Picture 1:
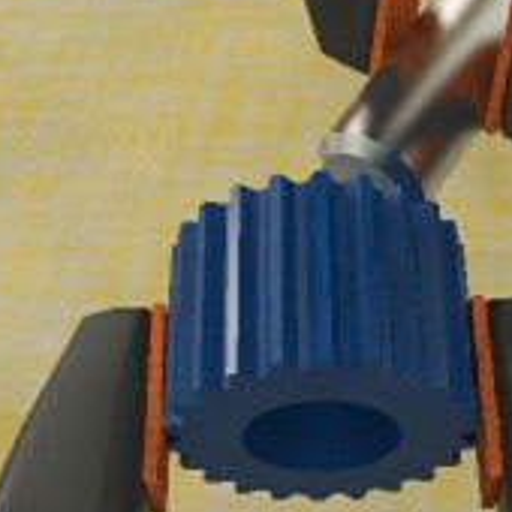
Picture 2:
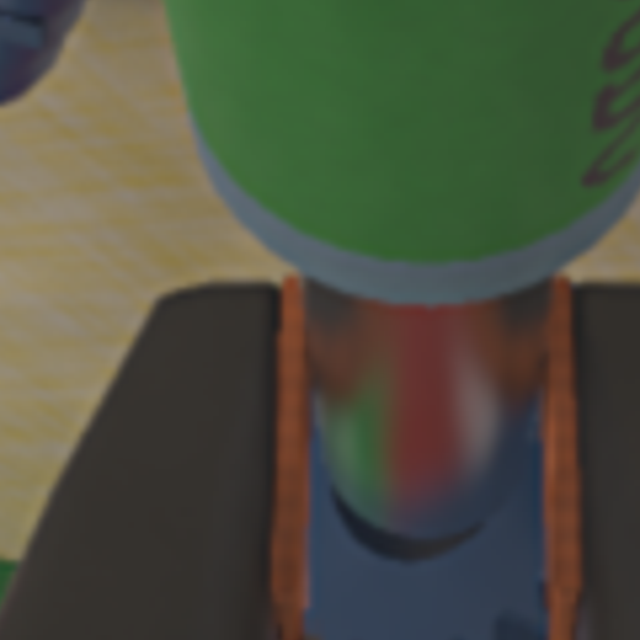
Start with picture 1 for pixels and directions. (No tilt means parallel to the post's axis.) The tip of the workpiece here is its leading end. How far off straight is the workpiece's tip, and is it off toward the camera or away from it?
13°, away from the camera
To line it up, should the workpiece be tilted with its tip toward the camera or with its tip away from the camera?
Tilt it 13° with its tip toward the camera.
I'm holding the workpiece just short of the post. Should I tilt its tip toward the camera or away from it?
Toward the camera.
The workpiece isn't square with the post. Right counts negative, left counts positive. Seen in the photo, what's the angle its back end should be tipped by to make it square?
31°
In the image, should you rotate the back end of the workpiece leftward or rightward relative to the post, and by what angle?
Leftward, 31°
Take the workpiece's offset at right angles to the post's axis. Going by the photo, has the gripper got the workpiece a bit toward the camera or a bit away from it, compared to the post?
A bit away from the camera, 2 mm.
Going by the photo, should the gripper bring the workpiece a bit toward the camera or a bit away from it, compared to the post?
A bit toward the camera, 2 mm.
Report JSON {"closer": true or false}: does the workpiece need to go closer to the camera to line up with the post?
{"closer": true}
